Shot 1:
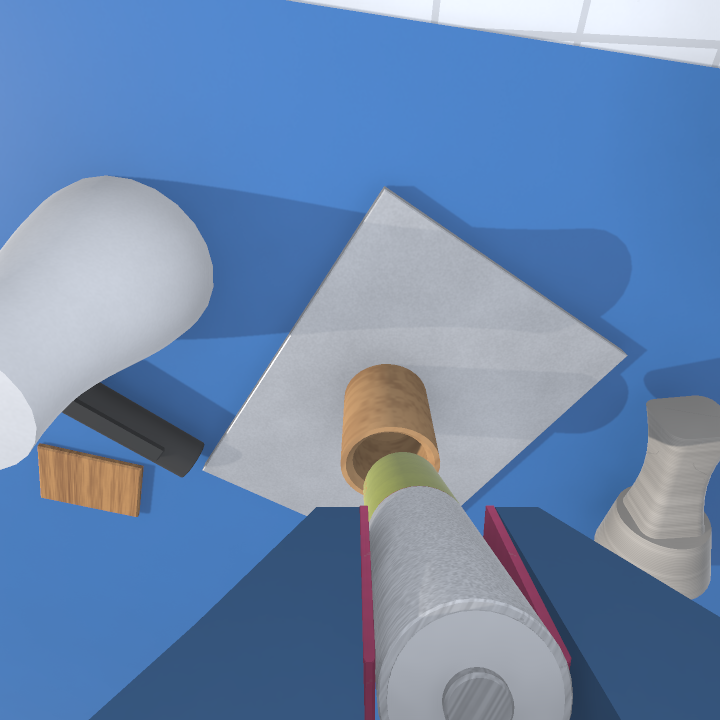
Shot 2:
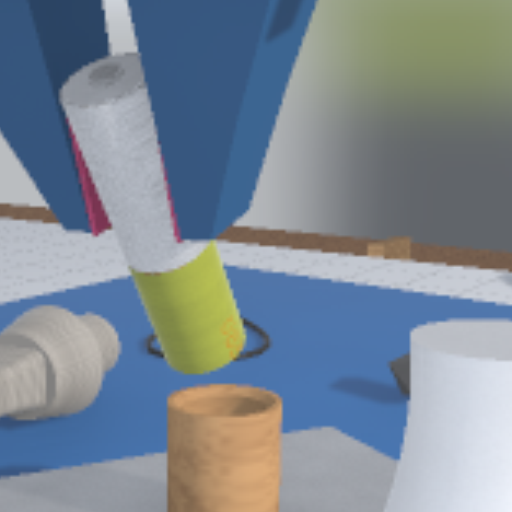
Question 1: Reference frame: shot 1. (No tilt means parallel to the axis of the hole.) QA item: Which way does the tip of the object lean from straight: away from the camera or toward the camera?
The tip leans 30.1° away from the camera.
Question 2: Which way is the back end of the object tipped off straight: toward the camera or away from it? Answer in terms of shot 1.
The back end is tipped toward the camera.
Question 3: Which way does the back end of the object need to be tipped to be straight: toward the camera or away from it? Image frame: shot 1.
The back end needs to be tipped away from the camera.
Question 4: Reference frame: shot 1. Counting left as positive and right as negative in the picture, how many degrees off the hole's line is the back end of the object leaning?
-3.9°
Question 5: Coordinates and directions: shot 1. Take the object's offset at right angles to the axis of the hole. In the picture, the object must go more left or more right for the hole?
More left
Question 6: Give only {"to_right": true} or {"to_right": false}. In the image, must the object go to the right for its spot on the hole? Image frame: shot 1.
{"to_right": false}
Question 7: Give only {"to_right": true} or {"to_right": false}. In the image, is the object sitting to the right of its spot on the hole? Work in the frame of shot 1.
{"to_right": true}
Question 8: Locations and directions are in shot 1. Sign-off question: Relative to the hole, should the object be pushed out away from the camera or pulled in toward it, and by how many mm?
Out away from the camera, 4.6 mm
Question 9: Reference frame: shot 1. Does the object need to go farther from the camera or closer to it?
Farther from the camera, by 4.6 mm.
